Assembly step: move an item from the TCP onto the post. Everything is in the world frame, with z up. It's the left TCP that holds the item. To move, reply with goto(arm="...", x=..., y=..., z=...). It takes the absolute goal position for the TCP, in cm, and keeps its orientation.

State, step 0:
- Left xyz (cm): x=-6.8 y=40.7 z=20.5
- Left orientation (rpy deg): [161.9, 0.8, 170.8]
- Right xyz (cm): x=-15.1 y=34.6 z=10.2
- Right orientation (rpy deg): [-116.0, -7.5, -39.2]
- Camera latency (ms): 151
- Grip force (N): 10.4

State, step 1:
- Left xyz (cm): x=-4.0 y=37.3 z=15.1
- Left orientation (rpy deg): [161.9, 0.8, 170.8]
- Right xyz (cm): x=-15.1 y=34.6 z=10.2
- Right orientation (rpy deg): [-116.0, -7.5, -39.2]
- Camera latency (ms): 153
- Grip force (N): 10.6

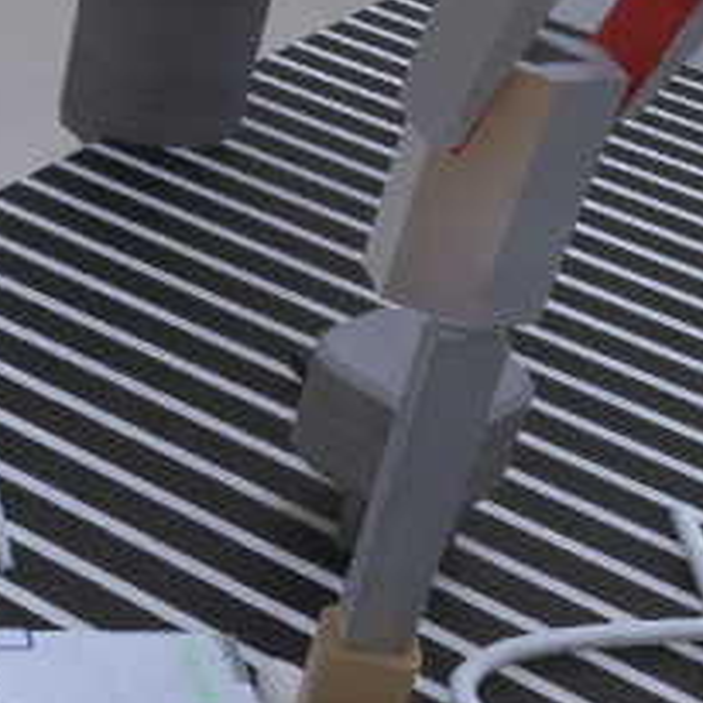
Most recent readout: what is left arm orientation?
[161.9, 0.8, 170.8]
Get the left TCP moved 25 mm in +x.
goto(arm="left", x=-1.5, y=37.3, z=15.1)
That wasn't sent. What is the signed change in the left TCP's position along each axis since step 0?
x=2.8 y=-3.4 z=-5.4
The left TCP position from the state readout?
x=-4.0 y=37.3 z=15.1
